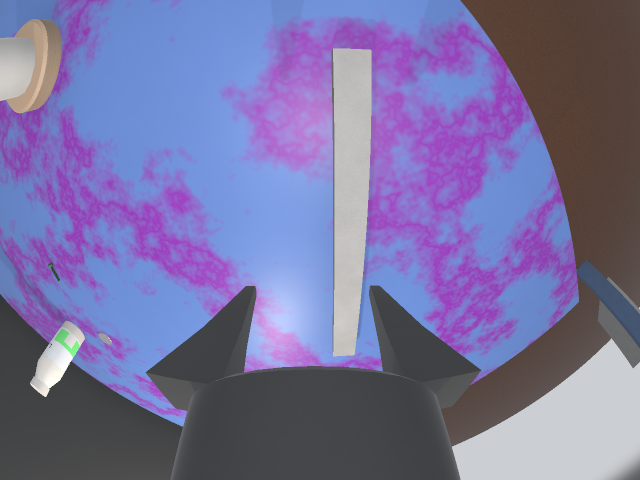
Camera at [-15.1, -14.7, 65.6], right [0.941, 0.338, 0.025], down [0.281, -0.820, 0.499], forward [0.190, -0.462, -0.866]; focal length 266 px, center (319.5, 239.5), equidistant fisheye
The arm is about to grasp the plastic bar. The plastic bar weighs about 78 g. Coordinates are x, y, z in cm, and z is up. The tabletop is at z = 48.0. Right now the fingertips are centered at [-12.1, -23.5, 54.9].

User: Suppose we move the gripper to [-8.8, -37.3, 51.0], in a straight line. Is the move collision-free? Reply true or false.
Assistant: true

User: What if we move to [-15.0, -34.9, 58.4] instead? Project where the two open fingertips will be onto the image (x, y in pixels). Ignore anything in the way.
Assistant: [188, 411] and [265, 421]

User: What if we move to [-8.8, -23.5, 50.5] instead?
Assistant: [313, 260] and [398, 259]

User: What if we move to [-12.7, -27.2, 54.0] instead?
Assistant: [239, 318] and [333, 319]
